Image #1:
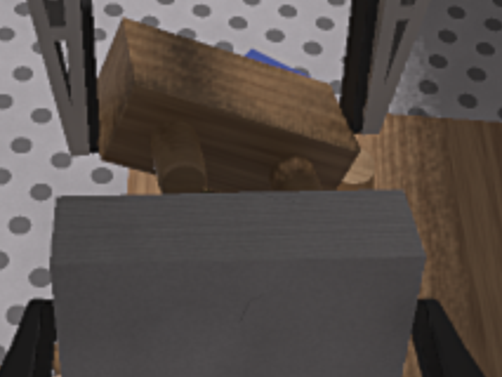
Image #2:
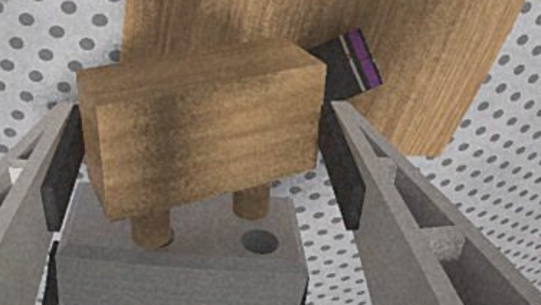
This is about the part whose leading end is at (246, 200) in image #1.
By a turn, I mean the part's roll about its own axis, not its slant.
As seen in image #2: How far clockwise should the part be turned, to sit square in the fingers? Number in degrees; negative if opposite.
23

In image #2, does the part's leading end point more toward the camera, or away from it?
Away

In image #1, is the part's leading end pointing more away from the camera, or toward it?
Toward

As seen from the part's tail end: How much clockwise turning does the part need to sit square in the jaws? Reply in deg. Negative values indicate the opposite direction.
23

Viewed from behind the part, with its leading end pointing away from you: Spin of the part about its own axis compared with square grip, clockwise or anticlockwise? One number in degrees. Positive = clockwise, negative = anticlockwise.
-23
